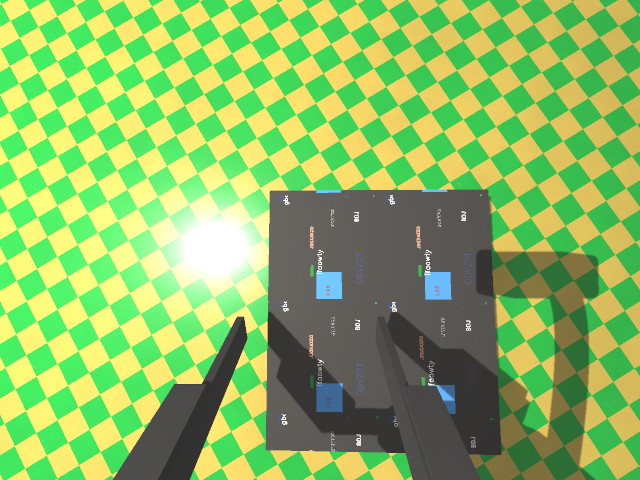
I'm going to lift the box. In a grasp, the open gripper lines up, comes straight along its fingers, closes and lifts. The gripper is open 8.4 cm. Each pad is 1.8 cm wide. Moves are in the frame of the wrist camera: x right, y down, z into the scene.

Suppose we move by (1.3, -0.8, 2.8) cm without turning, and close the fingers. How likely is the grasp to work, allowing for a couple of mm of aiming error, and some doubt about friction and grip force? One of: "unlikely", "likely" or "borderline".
unlikely

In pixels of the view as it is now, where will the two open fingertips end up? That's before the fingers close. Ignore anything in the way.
(275, 302) and (384, 302)

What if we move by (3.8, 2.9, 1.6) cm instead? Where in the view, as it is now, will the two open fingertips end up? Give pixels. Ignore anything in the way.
(305, 358) and (423, 359)

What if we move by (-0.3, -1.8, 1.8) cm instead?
(250, 292) and (366, 292)
